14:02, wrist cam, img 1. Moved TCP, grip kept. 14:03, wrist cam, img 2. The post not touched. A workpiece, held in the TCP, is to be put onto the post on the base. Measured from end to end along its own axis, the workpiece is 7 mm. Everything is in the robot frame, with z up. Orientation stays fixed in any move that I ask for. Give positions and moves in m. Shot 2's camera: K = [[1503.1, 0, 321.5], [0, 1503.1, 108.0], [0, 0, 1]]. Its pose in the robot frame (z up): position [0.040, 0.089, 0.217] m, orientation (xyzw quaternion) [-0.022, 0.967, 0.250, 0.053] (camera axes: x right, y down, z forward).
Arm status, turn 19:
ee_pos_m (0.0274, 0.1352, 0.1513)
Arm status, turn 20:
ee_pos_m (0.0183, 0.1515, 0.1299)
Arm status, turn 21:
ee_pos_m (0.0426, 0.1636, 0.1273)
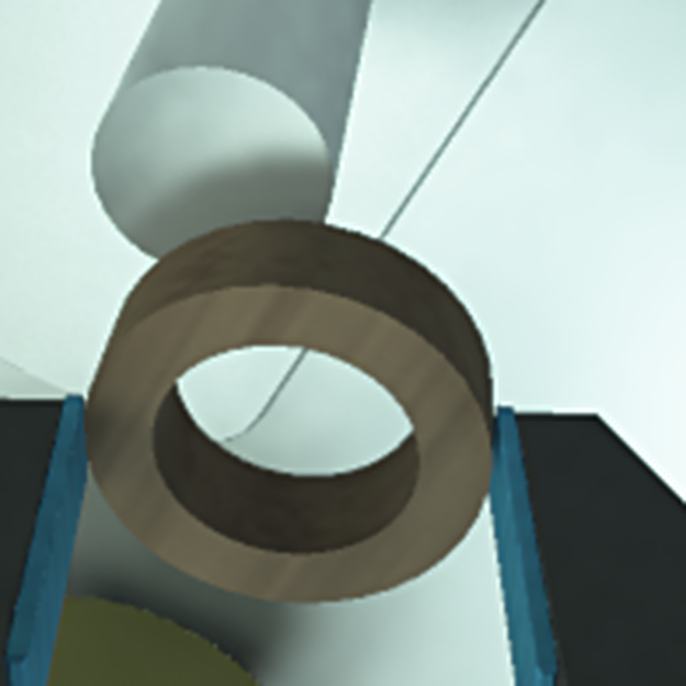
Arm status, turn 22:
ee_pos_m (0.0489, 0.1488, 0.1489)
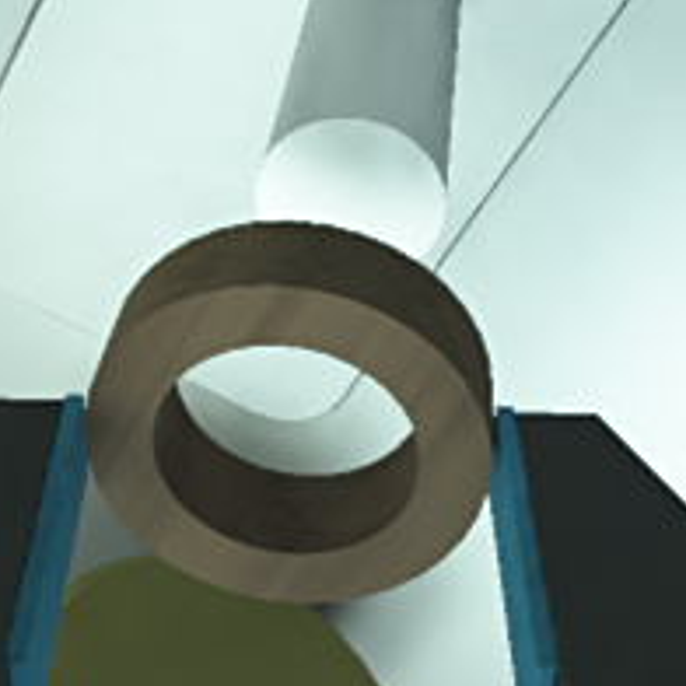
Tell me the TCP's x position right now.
0.0489 m

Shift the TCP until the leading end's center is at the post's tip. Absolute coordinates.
(0.0479, 0.1495, 0.1272)
